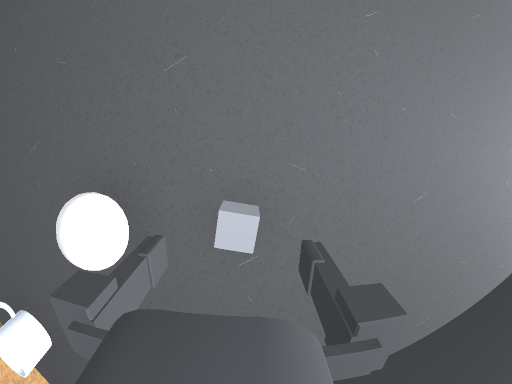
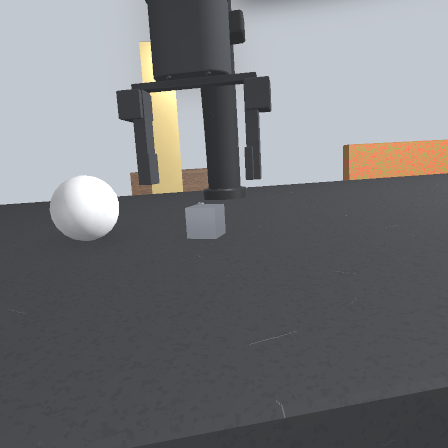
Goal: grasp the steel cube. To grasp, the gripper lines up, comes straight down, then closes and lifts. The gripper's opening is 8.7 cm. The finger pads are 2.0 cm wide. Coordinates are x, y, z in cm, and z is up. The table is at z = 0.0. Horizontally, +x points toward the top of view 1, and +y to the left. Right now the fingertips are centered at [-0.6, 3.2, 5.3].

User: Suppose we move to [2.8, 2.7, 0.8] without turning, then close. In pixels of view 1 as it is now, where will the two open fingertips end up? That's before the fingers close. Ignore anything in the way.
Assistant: [186, 187] and [297, 190]

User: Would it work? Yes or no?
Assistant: No
